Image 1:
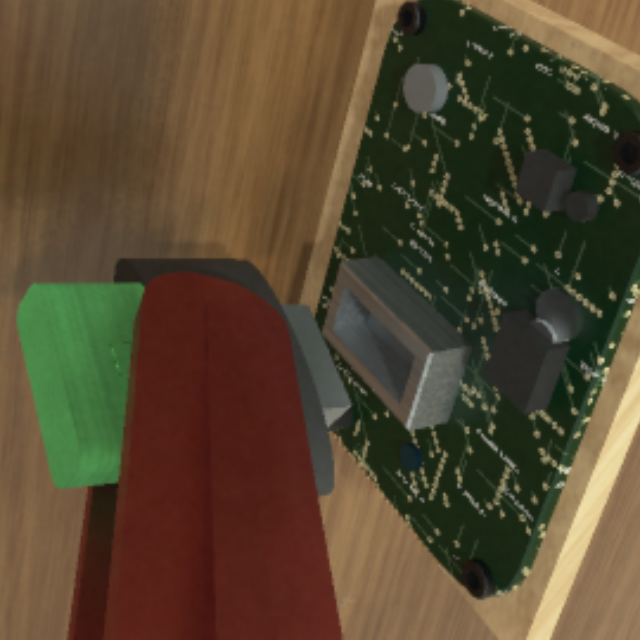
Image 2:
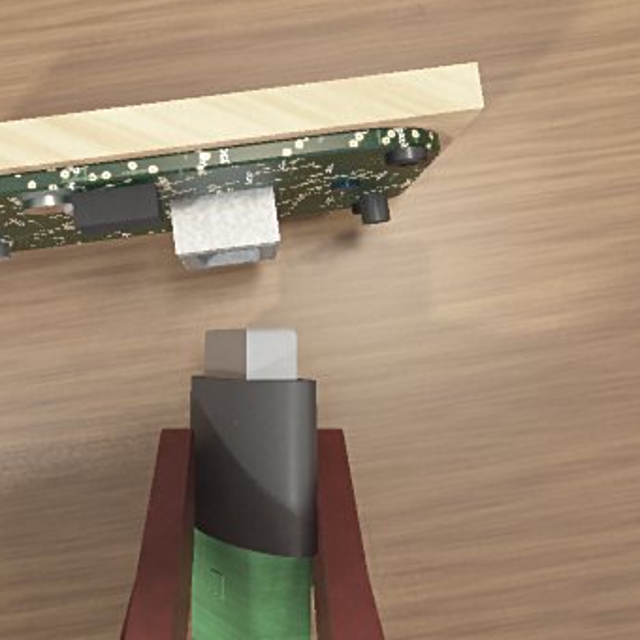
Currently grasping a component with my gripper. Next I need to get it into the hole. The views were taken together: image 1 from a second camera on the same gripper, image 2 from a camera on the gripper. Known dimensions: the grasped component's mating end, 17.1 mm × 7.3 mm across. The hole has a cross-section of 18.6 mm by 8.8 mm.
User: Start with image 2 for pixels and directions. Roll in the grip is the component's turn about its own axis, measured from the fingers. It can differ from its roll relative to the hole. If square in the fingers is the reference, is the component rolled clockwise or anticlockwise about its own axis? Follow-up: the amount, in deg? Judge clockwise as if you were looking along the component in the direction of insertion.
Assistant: clockwise, 22°

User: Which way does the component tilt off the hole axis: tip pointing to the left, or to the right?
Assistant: right

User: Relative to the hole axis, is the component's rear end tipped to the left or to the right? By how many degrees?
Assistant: left, 7°

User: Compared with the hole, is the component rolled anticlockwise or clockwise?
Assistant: clockwise

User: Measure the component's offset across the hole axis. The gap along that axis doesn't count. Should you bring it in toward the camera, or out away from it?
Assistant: Out away from it

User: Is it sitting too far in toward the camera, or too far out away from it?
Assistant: Too far in toward the camera
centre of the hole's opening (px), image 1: (371, 342)
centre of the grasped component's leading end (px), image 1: (318, 366)
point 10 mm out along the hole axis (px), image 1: (318, 352)
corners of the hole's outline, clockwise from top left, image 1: (344, 285), (415, 356), (400, 404), (332, 330)
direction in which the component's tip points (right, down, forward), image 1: [0.85, 0.10, 0.51]
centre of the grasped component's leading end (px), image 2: (248, 329)
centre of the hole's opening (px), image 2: (230, 258)
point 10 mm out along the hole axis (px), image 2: (238, 326)
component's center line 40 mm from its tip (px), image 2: (248, 621)
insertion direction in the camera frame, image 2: [-0.13, -0.98, 0.15]
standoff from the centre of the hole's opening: 10.7 mm
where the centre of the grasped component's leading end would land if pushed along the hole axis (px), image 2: (239, 256)
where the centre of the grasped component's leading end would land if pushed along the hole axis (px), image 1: (375, 356)
